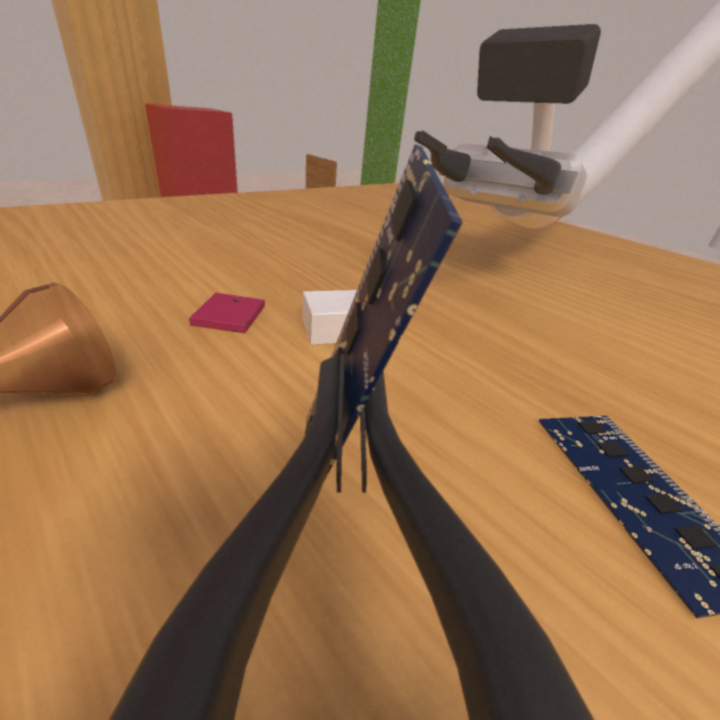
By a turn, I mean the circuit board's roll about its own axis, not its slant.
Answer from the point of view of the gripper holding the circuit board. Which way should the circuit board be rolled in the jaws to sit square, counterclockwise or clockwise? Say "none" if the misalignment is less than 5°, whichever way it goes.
Counterclockwise
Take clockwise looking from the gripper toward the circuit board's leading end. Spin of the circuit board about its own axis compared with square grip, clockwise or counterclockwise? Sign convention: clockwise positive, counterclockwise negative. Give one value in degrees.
19
